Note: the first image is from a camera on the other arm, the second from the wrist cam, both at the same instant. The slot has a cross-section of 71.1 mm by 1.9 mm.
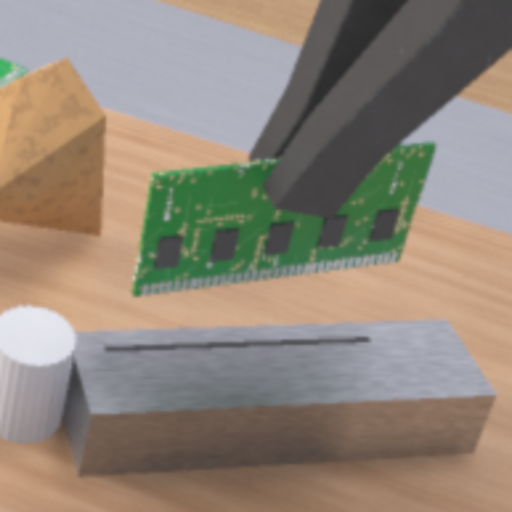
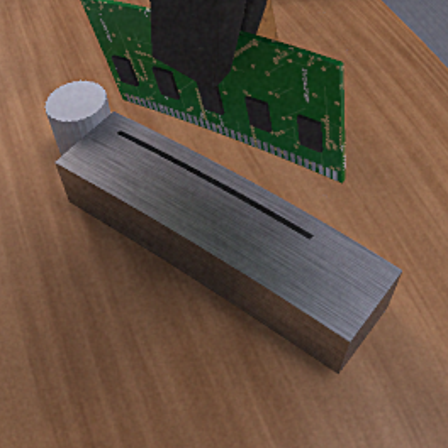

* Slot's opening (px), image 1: [240, 344]
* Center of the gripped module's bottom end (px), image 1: [268, 277]
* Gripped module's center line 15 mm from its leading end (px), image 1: [279, 233]
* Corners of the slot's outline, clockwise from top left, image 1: [108, 346], [364, 337], [367, 342], [110, 351]
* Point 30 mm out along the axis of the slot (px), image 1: [266, 250]
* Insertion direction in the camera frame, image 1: [-0.14, 0.88, 0.46]
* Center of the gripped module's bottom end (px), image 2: [225, 133]
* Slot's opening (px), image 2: [208, 178]
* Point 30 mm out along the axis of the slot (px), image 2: [202, 103]
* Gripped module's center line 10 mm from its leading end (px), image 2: [218, 108]
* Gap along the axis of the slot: 19 mm
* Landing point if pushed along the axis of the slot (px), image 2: [227, 178]
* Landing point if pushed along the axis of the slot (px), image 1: [252, 334]

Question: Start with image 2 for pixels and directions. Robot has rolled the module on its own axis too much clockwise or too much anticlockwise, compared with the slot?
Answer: anticlockwise

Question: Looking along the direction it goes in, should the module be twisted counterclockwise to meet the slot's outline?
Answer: No.

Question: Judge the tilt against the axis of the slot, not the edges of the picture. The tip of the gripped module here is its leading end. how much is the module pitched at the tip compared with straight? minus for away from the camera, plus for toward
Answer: -2°

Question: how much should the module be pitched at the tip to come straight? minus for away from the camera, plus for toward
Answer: +2°

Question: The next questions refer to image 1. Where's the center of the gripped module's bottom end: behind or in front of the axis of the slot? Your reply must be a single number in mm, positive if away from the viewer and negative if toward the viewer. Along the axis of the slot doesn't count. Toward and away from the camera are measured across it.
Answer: +5

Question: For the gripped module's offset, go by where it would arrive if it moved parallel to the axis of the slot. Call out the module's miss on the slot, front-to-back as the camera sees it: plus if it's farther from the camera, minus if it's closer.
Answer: +5 mm
